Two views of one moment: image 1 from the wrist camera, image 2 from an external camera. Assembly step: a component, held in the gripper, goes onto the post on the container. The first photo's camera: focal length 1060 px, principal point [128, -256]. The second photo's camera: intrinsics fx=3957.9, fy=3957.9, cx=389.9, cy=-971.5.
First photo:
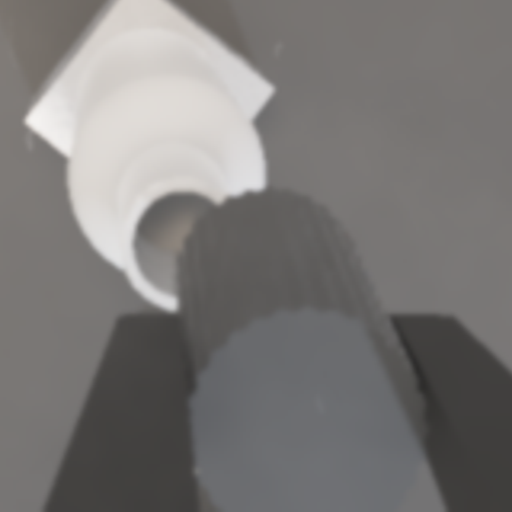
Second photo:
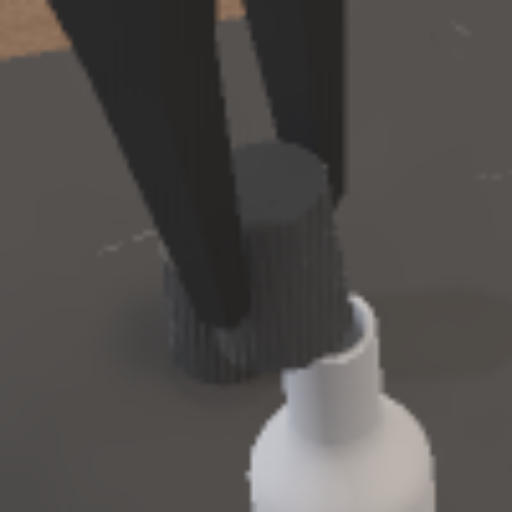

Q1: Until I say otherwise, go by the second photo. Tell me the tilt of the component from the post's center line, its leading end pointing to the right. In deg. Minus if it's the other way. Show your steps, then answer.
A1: Leading end at [285, 324]
20 mm back along its center line: [260, 201]
If it were straight, that would be at [273, 209]
The difference has a component of 12.6 px to the left
At about 7.84 px/mm, that's 12.6 / 7.84 = 1.6 mm
Its back end leans asin(1.6 / 20) = 5° that way, so its leading end points to the right
So: +5

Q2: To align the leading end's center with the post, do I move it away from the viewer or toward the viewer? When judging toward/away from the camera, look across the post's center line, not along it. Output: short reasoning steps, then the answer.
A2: The second photo: leading end at [285, 324], post at [327, 325]
The first photo: leading end at [268, 280], post at [183, 243]
Let g be the gap along the axis, d the offset away from the second photo's camera, and s the offset to the right in the second photo
s ≈ -5.5 mm
In the second photo it looks 0.7 mm out along the axis: 0.7 g + 0.71 d + 0.01 s = 0.7
In the first photo it looks 7.1 mm across the axis (right is positive): -0.93 d - 0.38 s = 7.1
Solving: g = 6.5 mm, d = -5.4 mm
So: Away

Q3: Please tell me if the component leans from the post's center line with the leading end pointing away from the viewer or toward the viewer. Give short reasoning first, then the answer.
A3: If it were straight, the component would be seen about 45° from end-on
It's seen about 50° from end-on
Its back end leans 50 - 45 = 5° away from the viewer, so its leading end points toward the viewer
So: Toward
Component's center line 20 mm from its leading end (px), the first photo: [302, 409]
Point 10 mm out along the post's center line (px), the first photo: [191, 280]
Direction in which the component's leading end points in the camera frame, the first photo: [0.00, 0.01, 1.00]
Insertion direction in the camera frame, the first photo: [-0.03, 0.13, 0.99]
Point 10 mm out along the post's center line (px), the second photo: [322, 269]
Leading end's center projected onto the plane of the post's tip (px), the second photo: [288, 361]
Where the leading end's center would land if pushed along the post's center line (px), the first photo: [257, 257]
